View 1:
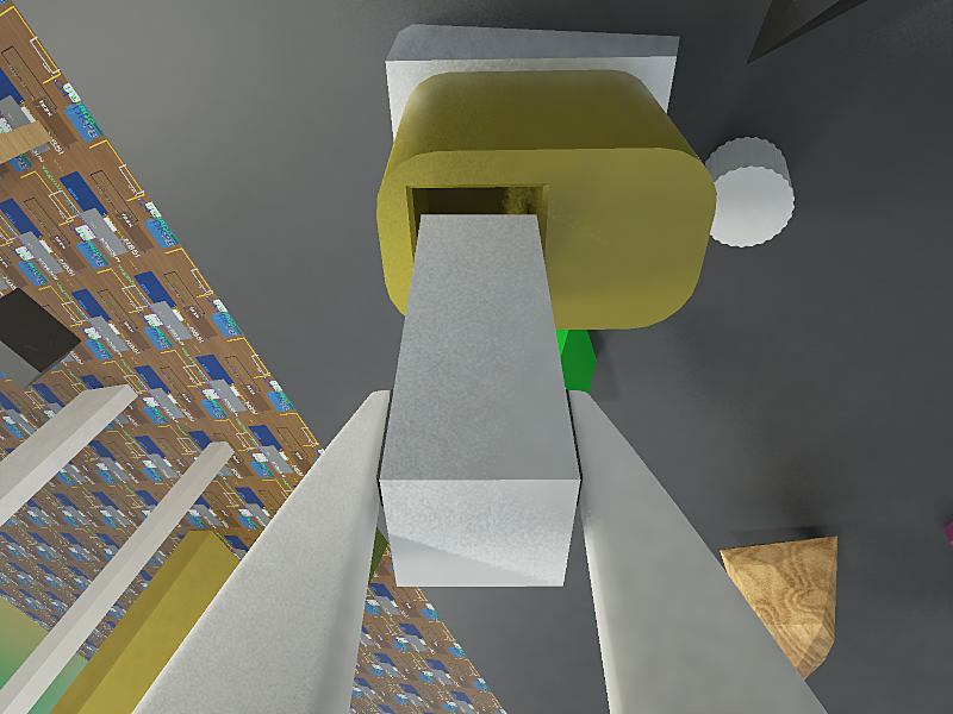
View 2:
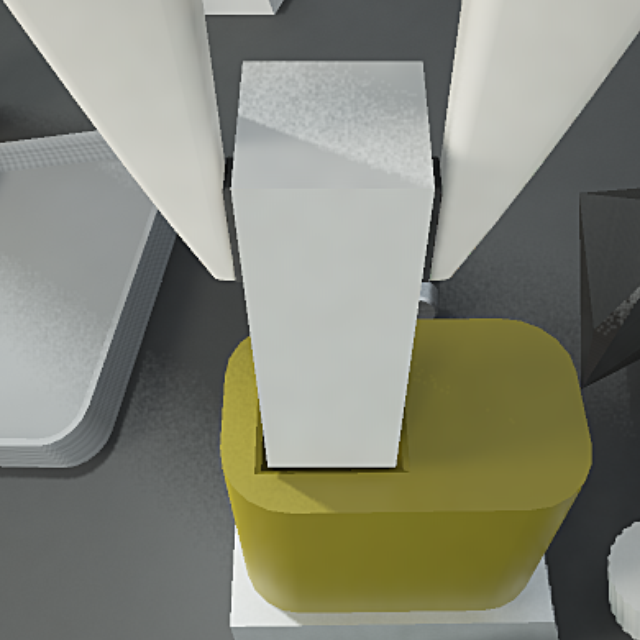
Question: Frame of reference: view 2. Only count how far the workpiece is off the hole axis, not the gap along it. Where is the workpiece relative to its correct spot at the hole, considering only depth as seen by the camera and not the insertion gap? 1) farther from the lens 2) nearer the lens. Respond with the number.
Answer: 2
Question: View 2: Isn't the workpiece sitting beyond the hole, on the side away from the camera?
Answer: No
